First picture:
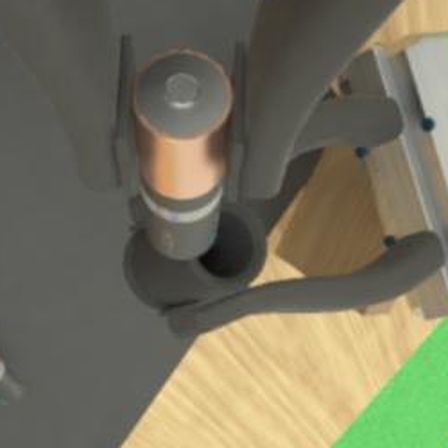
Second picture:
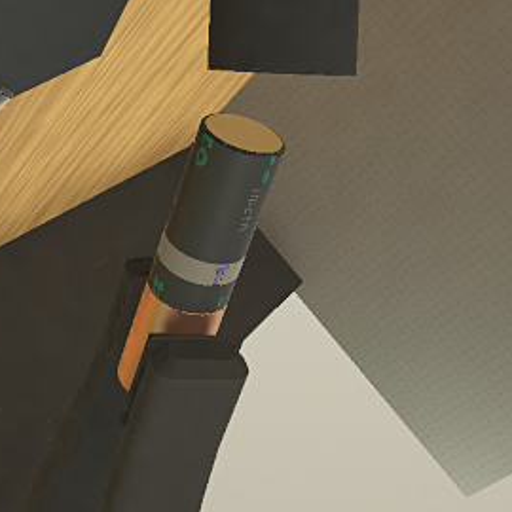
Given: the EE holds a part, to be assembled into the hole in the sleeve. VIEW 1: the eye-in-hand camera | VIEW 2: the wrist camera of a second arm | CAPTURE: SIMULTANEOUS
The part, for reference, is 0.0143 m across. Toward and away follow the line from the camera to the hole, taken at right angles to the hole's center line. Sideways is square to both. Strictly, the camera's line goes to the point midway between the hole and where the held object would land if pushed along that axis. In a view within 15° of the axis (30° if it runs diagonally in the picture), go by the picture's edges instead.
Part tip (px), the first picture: (181,226)
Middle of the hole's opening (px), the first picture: (226,243)
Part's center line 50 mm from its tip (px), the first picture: (182,94)
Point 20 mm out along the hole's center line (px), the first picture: (273,226)
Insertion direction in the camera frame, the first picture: [-0.46, 0.08, 0.89]
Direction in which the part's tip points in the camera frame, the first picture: [-0.05, 0.25, 0.97]
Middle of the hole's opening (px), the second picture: (282,72)
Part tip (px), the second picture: (244,132)
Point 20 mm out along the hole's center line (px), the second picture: (276,212)
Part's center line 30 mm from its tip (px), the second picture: (189,285)
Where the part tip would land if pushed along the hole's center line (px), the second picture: (246,72)
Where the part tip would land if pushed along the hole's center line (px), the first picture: (163,235)
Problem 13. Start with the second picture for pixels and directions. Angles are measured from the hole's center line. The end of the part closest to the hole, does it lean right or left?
It leans right.
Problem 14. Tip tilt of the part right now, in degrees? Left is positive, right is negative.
-16°
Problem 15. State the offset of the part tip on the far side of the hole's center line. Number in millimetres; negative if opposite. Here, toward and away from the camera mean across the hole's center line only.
14.4
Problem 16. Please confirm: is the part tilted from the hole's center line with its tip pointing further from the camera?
No
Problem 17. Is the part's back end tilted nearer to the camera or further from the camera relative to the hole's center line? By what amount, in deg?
Further, 20°
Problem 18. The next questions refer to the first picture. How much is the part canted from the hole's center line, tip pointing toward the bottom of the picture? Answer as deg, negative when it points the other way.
18
